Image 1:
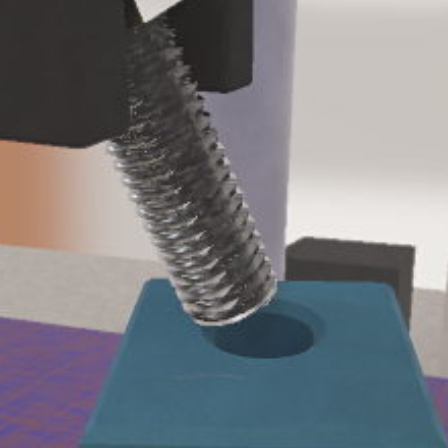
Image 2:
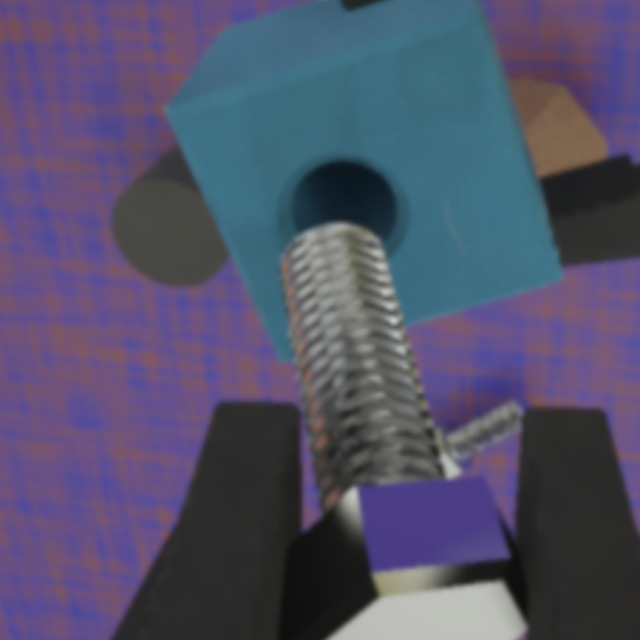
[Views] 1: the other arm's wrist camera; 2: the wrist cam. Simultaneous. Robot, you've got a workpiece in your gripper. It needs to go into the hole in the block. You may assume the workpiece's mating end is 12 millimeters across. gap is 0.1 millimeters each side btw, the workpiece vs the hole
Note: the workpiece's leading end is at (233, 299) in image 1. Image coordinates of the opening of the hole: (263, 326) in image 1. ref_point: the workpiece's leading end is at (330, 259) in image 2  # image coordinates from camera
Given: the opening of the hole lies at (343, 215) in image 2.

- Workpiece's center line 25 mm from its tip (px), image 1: (148, 112)
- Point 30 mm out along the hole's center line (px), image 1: (268, 68)
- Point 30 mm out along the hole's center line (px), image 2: (313, 373)
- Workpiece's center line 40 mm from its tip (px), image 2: (409, 606)
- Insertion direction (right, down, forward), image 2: [-0.02, -0.35, 0.94]
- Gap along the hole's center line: 2.2 mm
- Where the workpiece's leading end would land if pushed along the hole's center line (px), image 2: (332, 250)
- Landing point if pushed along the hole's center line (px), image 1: (233, 314)

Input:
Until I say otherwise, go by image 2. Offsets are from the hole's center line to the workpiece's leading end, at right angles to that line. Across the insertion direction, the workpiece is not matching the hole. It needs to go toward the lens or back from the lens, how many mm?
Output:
Toward the lens, 4.6 mm.

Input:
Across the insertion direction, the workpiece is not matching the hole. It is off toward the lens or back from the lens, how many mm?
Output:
Back from the lens, 4.6 mm.

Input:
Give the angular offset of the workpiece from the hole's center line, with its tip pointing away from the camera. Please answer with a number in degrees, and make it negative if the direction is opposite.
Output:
-14

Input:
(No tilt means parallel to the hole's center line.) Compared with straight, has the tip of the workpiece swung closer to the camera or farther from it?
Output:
closer

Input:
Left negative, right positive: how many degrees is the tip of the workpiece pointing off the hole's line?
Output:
-17°

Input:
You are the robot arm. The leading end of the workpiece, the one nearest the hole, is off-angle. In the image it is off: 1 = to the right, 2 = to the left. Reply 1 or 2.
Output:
2

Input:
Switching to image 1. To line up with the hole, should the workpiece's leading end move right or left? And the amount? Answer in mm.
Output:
Right, 3.7 mm

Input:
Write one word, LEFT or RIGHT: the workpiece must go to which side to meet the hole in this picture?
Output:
RIGHT
